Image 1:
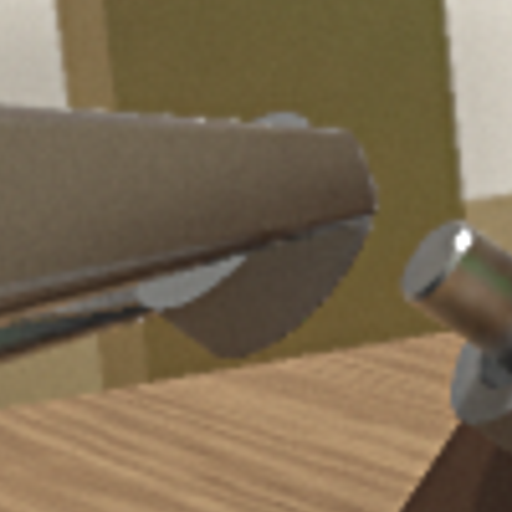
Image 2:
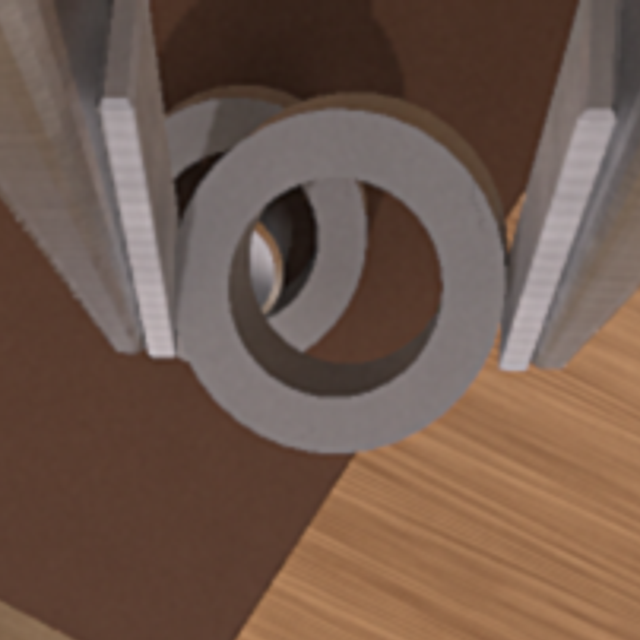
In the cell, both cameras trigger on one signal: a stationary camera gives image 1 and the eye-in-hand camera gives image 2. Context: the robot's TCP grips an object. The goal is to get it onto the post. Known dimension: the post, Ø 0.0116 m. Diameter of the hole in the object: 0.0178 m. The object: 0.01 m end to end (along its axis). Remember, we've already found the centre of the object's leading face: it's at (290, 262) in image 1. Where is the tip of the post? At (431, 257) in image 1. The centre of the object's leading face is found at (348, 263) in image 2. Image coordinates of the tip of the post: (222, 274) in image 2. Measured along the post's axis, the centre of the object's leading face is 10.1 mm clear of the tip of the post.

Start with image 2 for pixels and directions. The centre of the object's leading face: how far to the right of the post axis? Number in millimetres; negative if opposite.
12.0
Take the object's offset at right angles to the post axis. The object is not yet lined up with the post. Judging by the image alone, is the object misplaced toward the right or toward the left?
Toward the right
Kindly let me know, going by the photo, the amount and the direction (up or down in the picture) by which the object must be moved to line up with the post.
Down, 3.7 mm
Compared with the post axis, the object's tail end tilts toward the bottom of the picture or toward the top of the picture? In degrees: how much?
0°
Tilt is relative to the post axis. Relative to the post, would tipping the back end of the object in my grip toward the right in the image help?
Yes
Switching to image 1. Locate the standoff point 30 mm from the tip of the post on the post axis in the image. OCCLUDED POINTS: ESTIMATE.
(214, 105)
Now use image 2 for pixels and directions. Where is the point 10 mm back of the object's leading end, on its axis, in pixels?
(334, 291)
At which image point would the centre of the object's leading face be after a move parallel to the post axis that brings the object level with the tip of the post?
(349, 238)
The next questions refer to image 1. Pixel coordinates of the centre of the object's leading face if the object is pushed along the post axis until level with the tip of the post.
(361, 309)
